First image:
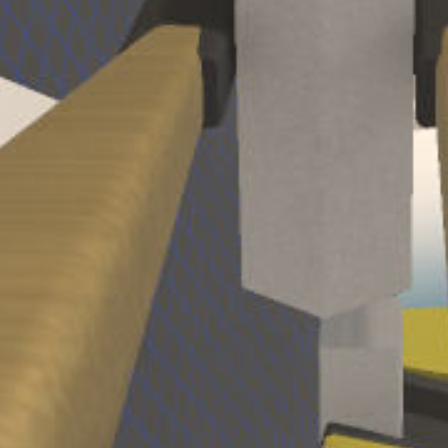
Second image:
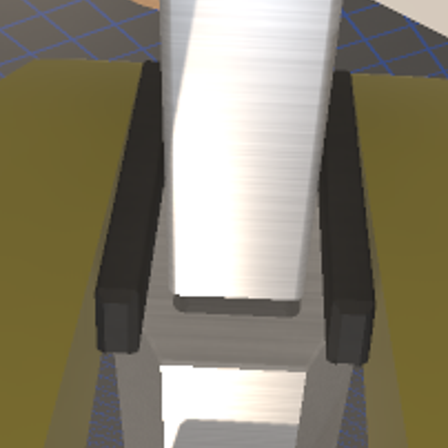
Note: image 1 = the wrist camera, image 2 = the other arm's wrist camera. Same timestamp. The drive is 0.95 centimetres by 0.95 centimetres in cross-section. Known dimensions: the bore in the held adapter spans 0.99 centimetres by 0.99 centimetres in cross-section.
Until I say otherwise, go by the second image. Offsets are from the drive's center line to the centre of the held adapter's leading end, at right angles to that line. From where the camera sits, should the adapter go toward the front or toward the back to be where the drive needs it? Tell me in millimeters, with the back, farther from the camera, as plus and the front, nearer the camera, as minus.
-3.7 mm
